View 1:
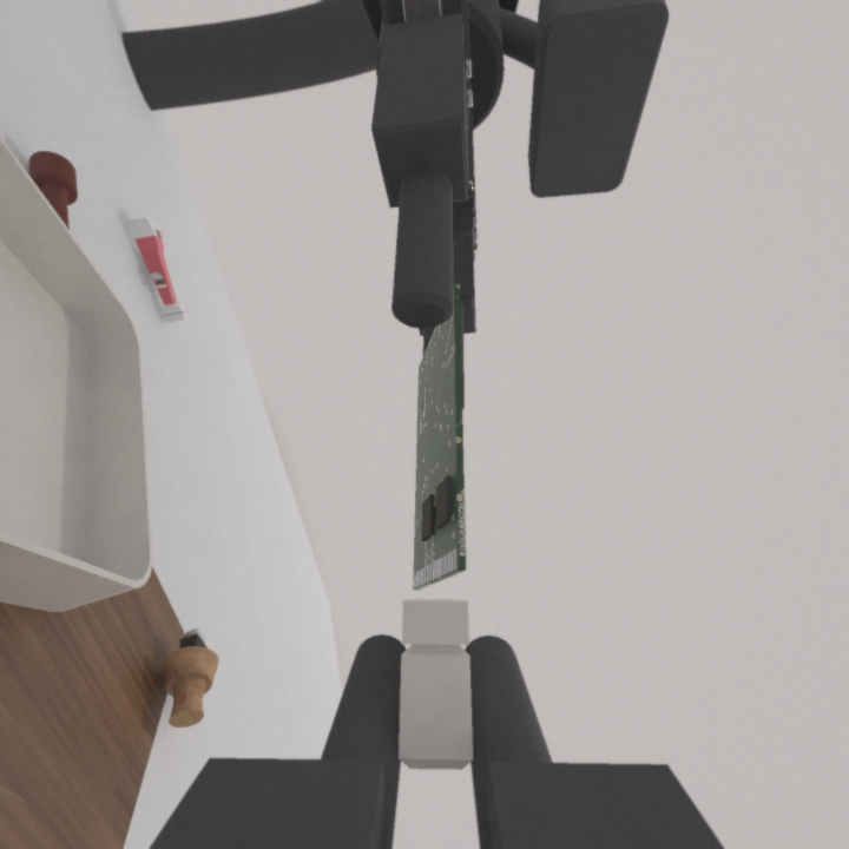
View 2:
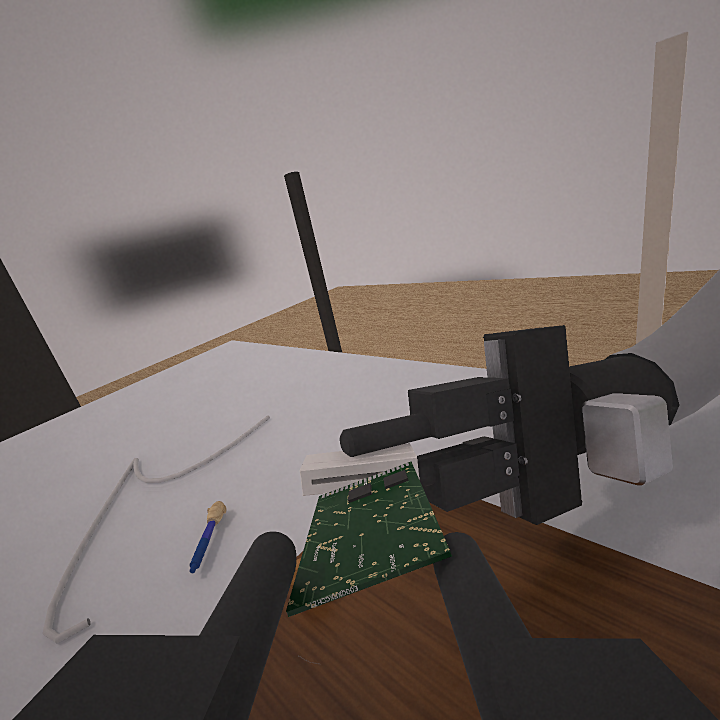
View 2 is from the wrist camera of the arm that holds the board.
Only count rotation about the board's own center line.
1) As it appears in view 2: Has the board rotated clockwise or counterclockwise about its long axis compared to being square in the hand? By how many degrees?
21 degrees counterclockwise

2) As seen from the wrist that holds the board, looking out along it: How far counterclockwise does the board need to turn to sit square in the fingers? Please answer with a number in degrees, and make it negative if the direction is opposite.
-21
